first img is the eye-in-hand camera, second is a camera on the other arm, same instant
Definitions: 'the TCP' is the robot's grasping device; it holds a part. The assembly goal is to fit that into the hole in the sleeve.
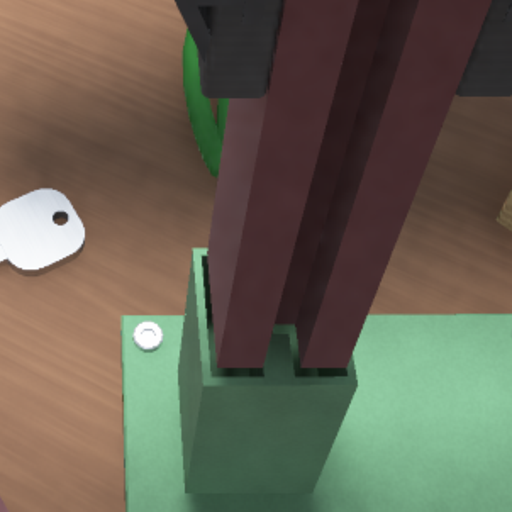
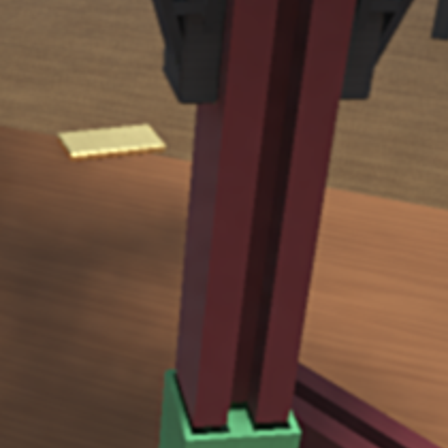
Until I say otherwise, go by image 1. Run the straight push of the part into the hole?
Yes. It's lined up and straight, so push it straight in.
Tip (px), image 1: (274, 307)
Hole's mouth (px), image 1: (271, 313)
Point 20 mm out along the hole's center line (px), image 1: (286, 252)
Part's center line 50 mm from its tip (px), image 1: (319, 129)
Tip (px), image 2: (230, 393)
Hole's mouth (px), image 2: (230, 400)
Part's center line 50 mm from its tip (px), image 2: (254, 186)
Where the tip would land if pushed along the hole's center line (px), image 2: (229, 400)
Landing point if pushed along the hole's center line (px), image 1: (272, 313)
